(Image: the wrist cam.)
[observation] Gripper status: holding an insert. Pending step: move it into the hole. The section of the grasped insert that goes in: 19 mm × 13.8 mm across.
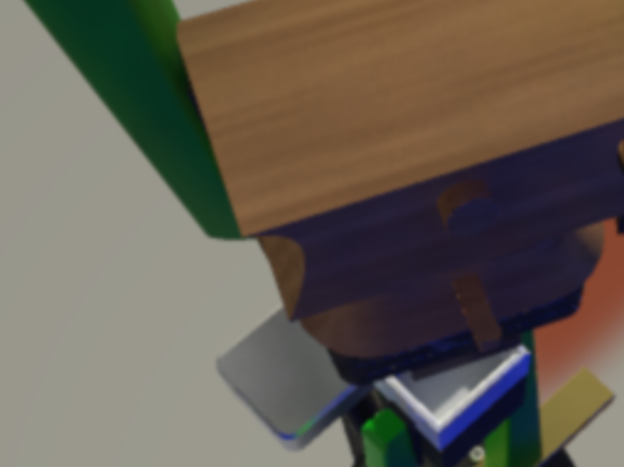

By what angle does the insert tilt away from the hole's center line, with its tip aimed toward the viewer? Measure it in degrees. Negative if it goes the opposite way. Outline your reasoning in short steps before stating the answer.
Tip at (454, 330)
50 mm back along its center line: (427, 77)
If it were straight, that would be at (433, 63)
The difference has a component of 12.8 px toward the viewer
At about 8.28 px/mm, that's 12.8 / 8.28 = 1.5 mm
Its tail end leans asin(1.5 / 50) = 2° that way, so its tip points away from the viewer
Answer: -2
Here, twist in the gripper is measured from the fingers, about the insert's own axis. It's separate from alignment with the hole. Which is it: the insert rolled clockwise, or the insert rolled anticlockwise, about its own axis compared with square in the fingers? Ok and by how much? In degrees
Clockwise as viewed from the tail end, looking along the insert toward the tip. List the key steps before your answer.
Across its tip, its midline runs from (403, 347) to (504, 314)
Square in the fingers, that would run from (401, 331) to (507, 330)
So it's rolled about 19° anticlockwise
Answer: 19 degrees anticlockwise
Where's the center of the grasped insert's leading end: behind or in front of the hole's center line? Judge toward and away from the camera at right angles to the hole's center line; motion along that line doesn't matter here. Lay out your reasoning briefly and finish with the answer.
Tip at (454, 330), hole at (450, 359)
Gap along the axis ≈ 12.3 mm
Pushed straight in, it lands at (457, 366)
Its miss has a component of 6.8 px toward the viewer
Scale that way ≈ 4.9 px/mm
Offset = 6.8 / 4.9 = 1.4 mm
Answer: in front
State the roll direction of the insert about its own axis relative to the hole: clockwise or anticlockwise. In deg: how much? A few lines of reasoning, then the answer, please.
Across its tip, its midline runs from (403, 347) to (504, 314)
Matched to the hole, that would run from (415, 365) to (492, 296)
So it's rolled about 24° clockwise
Answer: 24 degrees clockwise
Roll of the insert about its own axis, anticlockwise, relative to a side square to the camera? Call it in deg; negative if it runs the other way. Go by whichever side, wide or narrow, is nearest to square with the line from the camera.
14
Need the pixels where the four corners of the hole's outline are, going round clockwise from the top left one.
(385, 367), (461, 302), (513, 352), (438, 419)
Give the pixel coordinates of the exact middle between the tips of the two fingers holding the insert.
(444, 218)
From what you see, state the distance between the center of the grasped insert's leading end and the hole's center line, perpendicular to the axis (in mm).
1.8
